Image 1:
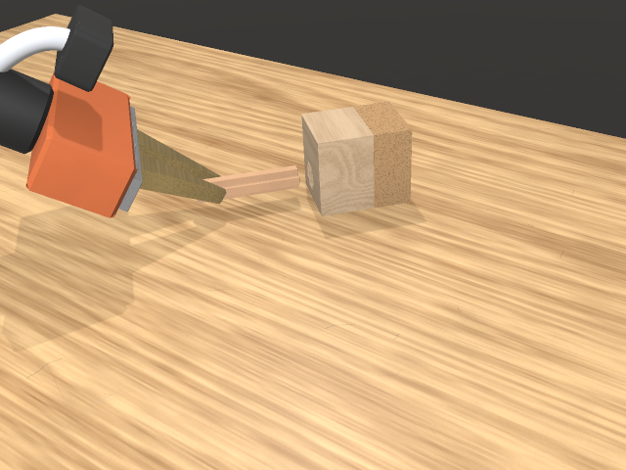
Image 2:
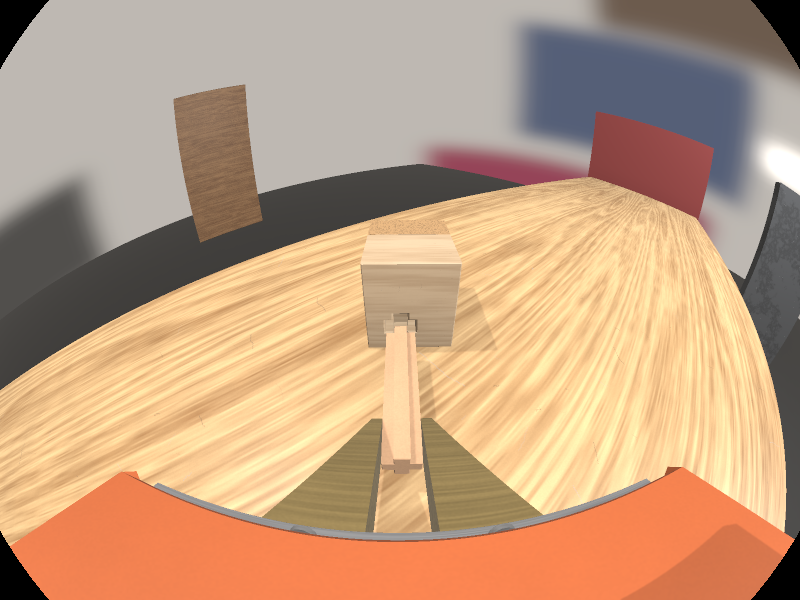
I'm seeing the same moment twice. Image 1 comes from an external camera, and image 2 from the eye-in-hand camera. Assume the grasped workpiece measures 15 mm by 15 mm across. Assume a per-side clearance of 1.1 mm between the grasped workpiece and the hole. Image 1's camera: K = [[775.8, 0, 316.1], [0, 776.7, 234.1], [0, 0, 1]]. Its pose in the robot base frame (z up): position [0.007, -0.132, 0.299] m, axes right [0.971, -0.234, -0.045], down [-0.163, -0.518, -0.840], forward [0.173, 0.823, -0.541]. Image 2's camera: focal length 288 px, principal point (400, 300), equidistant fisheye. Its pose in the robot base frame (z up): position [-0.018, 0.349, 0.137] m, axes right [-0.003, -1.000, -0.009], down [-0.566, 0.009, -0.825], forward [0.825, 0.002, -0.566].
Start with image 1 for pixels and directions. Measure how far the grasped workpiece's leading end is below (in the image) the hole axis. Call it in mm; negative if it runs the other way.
-0.7

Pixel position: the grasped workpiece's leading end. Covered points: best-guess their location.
(297, 176)

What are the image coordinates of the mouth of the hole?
(310, 175)

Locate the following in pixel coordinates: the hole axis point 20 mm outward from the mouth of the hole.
(283, 179)

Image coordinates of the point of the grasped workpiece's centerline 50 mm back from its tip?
(228, 187)

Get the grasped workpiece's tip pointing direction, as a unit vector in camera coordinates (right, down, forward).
[0.97, -0.16, 0.18]

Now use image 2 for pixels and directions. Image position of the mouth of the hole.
(400, 326)

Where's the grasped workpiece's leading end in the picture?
(400, 336)

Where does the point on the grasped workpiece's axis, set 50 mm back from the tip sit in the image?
(401, 416)

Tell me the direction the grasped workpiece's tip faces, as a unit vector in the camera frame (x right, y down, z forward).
[-0.01, -0.56, 0.83]

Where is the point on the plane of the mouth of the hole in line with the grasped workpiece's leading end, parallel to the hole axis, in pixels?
(400, 325)

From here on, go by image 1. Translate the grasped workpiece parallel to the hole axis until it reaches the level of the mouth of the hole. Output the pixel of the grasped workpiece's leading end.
(310, 174)
